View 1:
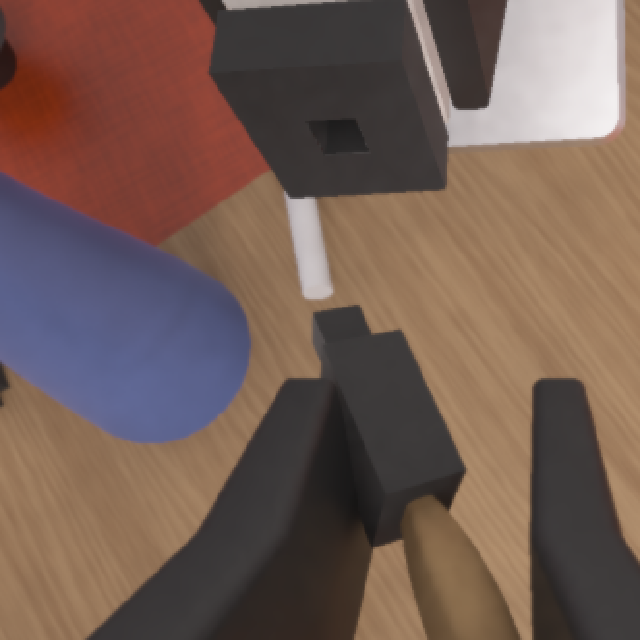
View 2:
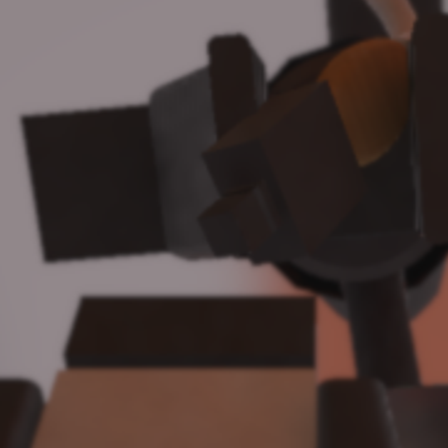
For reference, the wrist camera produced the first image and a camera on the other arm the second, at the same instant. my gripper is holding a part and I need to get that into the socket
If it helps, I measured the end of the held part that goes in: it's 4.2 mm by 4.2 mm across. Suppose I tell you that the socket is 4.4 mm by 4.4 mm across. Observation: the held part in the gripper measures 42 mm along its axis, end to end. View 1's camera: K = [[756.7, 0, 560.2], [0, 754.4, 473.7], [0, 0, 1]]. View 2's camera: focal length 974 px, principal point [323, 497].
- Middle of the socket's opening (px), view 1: [339, 137]
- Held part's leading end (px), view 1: [334, 321]
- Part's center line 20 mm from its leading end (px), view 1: [417, 512]
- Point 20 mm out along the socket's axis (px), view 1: [321, 327]
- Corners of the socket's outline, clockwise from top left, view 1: [307, 122], [354, 119], [369, 152], [325, 155]
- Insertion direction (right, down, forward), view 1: [-0.01, -0.96, 0.29]
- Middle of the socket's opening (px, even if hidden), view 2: [208, 388]
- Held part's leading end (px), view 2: [223, 236]
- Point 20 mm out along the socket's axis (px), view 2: [226, 250]
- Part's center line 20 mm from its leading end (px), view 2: [320, 143]
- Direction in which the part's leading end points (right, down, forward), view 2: [-0.43, 0.64, -0.64]
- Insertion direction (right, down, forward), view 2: [0.00, 0.71, -0.71]
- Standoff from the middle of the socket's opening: 18.1 mm
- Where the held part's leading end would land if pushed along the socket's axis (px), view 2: [206, 361]
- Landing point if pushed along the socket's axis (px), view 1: [349, 156]
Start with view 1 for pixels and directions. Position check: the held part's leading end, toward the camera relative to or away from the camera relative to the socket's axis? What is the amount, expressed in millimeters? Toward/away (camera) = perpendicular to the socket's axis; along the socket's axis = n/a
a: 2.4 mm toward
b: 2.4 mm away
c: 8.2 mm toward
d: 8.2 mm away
b
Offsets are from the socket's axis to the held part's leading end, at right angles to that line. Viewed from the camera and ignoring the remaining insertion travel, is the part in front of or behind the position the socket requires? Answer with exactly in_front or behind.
behind
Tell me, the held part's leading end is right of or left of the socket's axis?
Right
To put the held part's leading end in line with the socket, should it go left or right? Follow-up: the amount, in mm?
Left, 1.1 mm
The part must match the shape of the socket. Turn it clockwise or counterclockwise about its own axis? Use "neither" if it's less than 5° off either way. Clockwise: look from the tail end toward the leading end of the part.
Counterclockwise
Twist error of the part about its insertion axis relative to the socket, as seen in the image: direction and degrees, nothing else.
clockwise 24°
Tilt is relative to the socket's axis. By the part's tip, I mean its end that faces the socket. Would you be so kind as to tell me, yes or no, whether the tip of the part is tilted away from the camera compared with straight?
Yes
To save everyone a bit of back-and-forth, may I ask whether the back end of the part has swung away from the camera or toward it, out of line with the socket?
Toward
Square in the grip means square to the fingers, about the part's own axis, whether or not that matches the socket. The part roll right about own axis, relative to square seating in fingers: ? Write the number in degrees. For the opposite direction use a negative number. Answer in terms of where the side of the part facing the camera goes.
18
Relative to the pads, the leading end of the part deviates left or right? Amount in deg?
Left, 25°
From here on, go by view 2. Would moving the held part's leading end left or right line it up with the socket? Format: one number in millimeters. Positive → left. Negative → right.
-0.4
